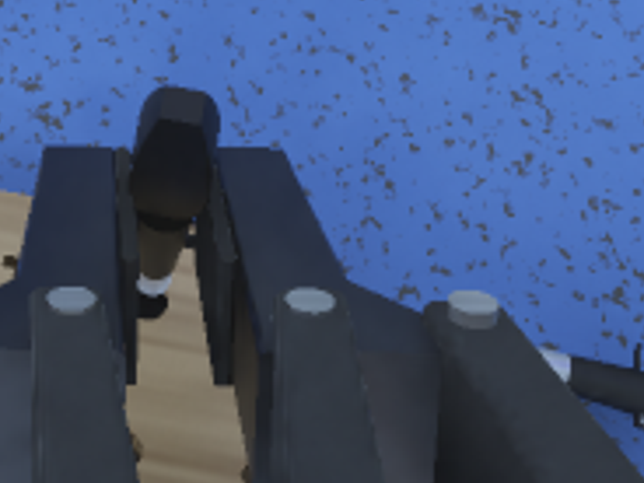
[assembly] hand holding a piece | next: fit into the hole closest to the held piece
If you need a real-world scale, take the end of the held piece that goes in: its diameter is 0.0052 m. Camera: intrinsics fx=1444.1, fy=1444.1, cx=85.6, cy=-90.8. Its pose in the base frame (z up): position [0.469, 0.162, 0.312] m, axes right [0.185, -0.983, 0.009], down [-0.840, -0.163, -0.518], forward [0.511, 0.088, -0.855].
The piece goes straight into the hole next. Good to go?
Yes. It's lined up and straight, so push it straight in.

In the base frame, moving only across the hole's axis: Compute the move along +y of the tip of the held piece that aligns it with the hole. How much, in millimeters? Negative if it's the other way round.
0.0

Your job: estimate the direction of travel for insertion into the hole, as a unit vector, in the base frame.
[0.00, 0.00, -1.00]

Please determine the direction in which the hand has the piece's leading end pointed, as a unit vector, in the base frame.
[0.00, 0.00, -1.00]

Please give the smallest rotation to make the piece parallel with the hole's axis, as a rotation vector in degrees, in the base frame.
[0, 0, 0]

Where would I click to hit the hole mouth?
(148, 301)

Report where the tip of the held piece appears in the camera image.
(152, 277)

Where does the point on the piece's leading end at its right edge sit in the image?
(171, 280)

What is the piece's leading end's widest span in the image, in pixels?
38 px

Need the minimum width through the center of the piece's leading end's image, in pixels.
36 px

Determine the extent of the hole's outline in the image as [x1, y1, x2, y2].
[130, 282, 167, 320]

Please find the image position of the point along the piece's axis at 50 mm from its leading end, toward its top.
(177, 138)

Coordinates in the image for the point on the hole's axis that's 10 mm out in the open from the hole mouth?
(152, 281)

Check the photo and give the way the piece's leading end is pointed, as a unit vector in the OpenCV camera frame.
[-0.01, 0.52, 0.86]

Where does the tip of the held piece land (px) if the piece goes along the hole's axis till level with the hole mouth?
(148, 301)
